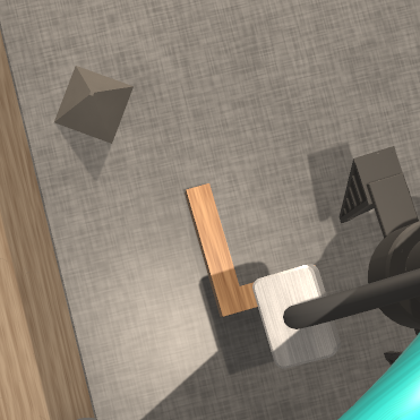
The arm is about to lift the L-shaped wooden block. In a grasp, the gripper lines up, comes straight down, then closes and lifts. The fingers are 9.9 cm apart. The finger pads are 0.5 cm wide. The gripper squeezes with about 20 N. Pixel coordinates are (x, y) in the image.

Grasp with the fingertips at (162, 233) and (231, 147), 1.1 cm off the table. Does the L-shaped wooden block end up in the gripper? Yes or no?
No
